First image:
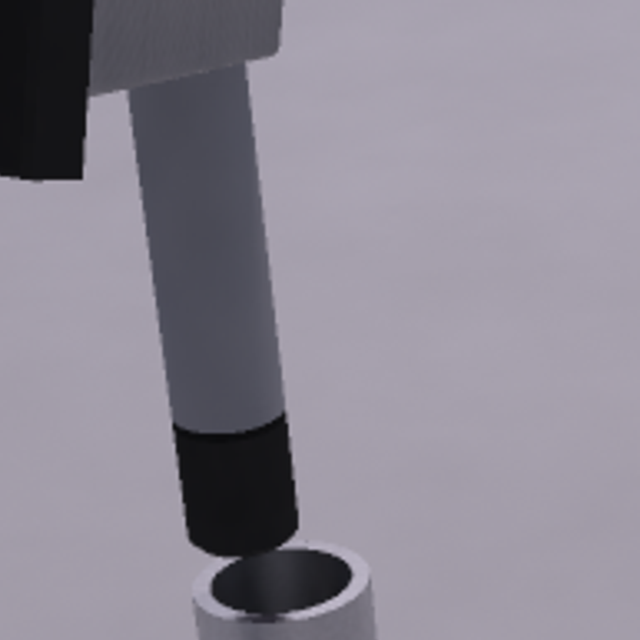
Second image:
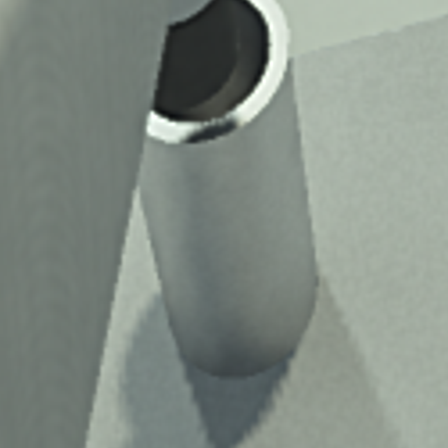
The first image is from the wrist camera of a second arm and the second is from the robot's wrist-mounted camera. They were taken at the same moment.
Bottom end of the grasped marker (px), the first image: (244, 537)
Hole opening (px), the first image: (281, 580)
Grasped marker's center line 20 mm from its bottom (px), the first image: (222, 359)
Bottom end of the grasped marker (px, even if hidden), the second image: (183, 59)
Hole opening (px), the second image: (201, 52)
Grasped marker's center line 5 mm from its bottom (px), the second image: (178, 29)
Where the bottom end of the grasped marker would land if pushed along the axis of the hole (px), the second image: (192, 104)
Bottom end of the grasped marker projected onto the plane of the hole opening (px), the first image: (252, 603)
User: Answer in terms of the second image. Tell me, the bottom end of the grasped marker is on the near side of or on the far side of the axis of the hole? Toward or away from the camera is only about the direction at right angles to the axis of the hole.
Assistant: Near side
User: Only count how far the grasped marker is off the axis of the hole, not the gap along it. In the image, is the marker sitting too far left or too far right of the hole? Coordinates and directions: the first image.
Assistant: Left
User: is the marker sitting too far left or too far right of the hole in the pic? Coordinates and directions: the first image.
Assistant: too far left
